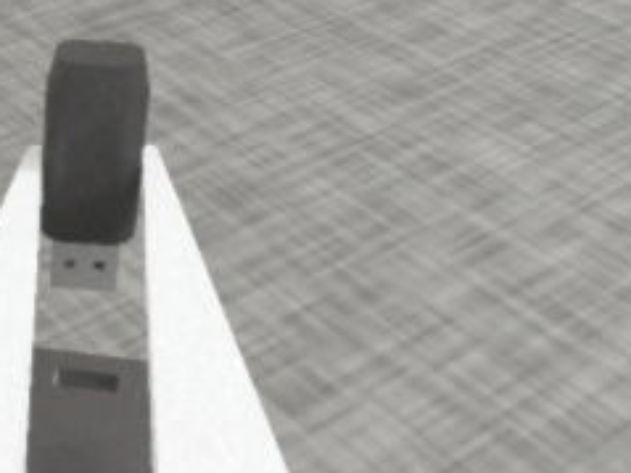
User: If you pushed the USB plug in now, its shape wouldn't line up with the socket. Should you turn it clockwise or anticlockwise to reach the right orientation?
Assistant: Turn it clockwise.
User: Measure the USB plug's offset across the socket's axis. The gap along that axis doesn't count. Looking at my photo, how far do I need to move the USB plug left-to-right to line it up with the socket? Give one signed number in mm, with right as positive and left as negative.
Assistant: +0.9 mm
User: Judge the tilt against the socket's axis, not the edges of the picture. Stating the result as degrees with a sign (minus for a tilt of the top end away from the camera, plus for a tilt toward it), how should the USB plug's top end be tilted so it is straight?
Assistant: +3°
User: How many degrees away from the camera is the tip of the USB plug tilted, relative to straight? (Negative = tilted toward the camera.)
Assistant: -3°
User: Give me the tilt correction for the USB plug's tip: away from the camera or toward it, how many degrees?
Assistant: Away from the camera, 3°
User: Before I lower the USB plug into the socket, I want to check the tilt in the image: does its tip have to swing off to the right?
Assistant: Yes
